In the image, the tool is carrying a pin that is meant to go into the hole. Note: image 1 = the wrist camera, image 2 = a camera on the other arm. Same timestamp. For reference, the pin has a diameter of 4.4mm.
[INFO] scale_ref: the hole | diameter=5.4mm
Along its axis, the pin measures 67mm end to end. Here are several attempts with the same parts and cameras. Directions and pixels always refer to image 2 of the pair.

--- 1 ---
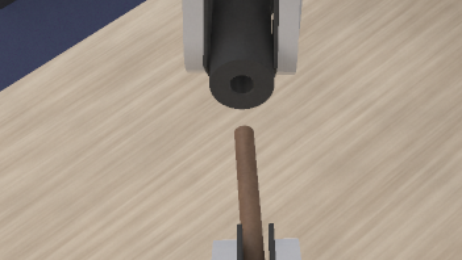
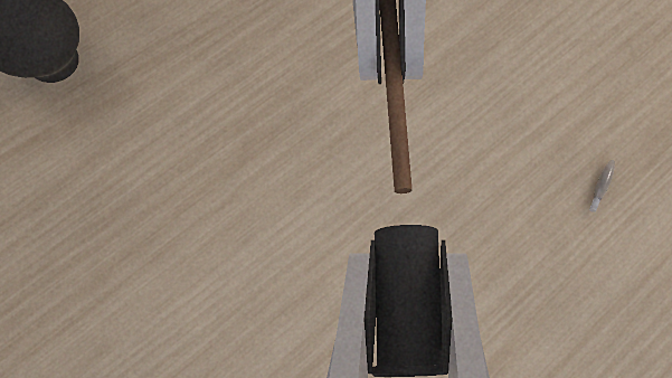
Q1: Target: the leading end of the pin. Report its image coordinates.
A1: [403, 190]
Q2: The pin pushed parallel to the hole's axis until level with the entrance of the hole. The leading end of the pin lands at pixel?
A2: [404, 235]

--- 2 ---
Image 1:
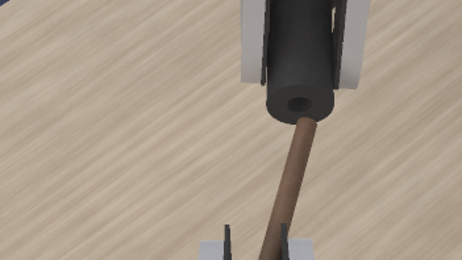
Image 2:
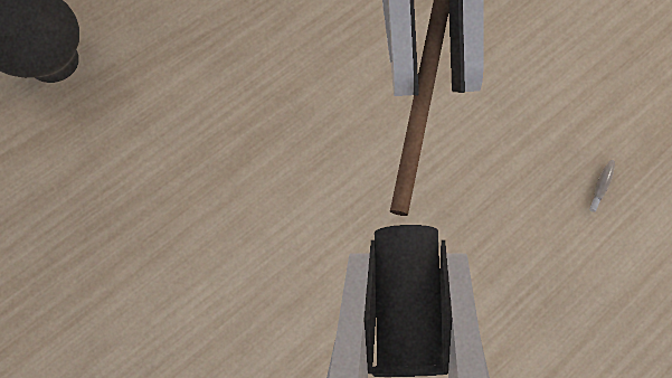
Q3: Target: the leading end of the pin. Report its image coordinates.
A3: [398, 213]
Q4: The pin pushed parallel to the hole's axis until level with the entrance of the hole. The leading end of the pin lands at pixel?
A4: [399, 232]
